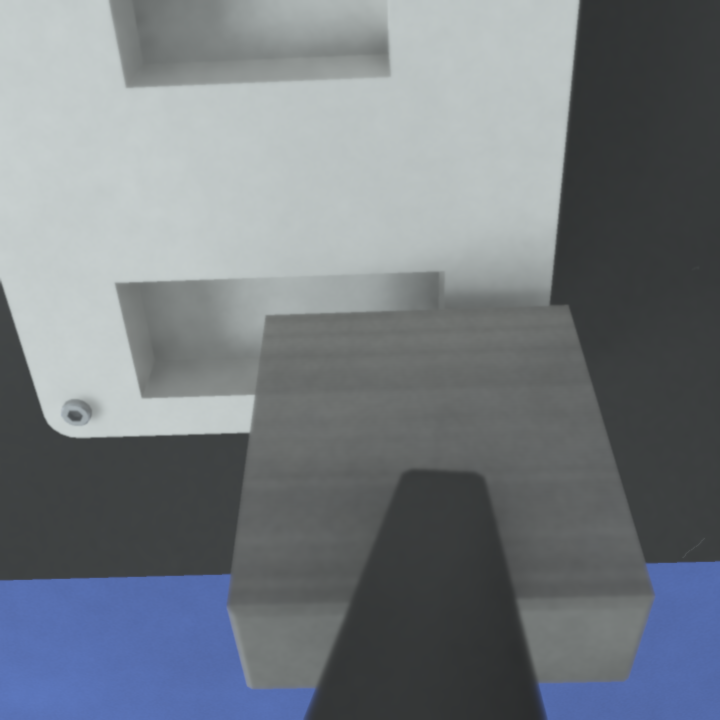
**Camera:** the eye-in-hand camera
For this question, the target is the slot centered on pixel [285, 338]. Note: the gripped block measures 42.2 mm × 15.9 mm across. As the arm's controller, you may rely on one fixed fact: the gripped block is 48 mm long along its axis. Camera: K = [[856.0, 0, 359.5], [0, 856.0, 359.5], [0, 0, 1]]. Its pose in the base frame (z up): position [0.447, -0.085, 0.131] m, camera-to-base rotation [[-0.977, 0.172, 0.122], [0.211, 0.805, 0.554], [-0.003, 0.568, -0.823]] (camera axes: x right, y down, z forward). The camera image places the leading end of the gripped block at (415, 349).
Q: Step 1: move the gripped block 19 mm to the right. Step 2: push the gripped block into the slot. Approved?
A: No. That move goes the wrong way. Tilt the gripped block's rear end 6.7 degrees nearer to the camera, pivoting on its leading end. Move the gripped block 19 mm to the left. Then guide it straight in.

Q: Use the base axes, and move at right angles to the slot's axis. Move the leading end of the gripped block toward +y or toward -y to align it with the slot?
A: -y

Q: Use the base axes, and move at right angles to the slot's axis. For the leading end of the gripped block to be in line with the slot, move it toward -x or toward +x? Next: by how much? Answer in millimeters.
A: +x, 19 mm

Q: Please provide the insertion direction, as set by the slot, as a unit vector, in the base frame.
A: [0.00, 0.00, -1.00]

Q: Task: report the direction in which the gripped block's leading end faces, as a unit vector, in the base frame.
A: [-0.02, -0.11, -0.99]

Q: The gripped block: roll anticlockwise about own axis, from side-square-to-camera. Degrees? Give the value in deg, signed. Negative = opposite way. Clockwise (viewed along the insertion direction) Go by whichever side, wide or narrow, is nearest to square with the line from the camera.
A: -3.3
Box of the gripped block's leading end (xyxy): [272, 306, 560, 389]
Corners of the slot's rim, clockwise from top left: (114, 282), (444, 271), (442, 389), (141, 398)
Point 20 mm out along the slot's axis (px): (274, 422)
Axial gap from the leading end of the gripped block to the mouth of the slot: 2 mm
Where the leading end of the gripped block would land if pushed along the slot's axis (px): (415, 340)
